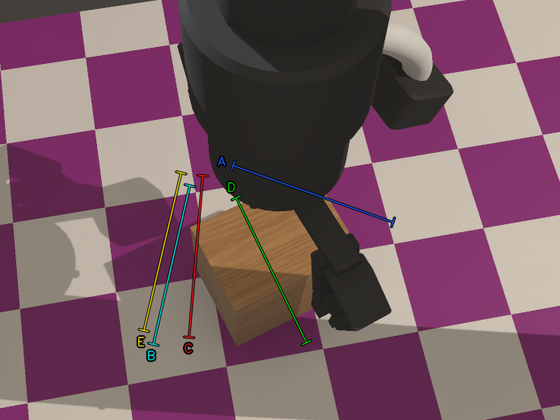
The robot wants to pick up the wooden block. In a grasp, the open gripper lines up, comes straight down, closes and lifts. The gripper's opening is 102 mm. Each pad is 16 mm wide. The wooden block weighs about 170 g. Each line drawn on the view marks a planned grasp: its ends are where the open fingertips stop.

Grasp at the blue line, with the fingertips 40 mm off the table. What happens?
It slips out as the fingers close.
